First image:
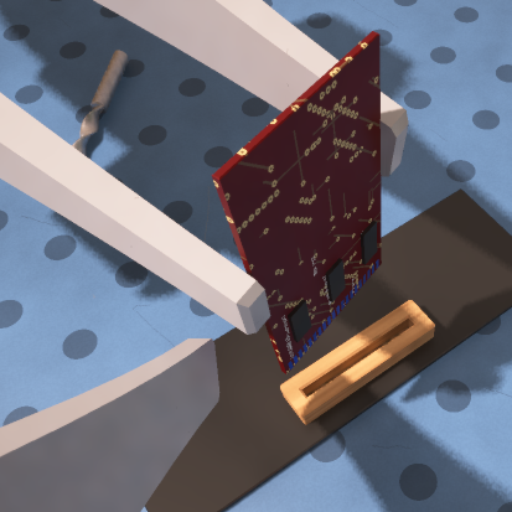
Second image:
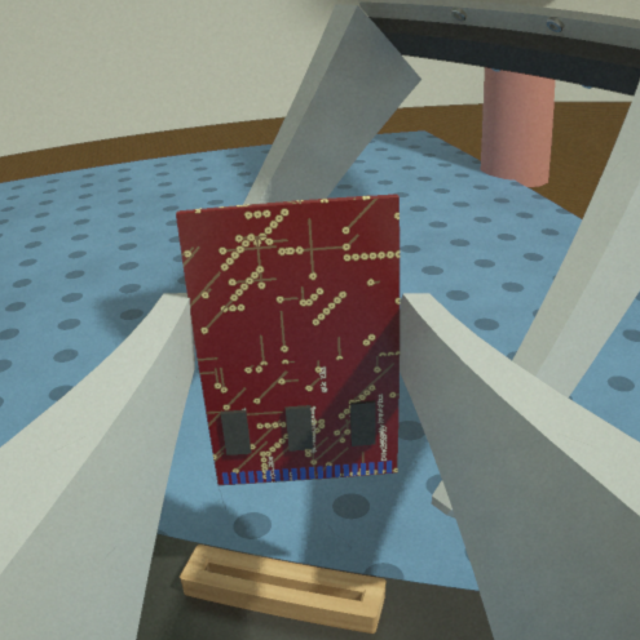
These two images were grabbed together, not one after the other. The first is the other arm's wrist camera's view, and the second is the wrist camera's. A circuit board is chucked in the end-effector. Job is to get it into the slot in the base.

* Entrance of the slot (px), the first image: (359, 355)
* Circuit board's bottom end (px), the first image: (334, 315)
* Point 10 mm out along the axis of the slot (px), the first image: (357, 340)
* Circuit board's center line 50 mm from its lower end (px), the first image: (313, 175)
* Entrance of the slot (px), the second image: (281, 580)
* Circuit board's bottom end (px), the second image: (307, 478)
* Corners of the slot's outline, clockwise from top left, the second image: (208, 560), (363, 590), (360, 599), (203, 568)
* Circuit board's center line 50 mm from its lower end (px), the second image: (293, 283)
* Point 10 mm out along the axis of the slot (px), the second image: (279, 555)
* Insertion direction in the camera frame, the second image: [0.06, 0.87, 0.49]
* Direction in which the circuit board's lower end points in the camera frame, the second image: [0.08, 0.87, 0.48]
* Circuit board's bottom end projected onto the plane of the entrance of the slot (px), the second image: (311, 579)
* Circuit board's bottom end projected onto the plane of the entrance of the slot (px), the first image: (344, 373)
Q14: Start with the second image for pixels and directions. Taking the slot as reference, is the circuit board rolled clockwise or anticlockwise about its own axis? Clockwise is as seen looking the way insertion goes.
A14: Anticlockwise
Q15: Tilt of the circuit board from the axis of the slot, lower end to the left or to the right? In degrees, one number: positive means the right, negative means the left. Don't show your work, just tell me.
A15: 1
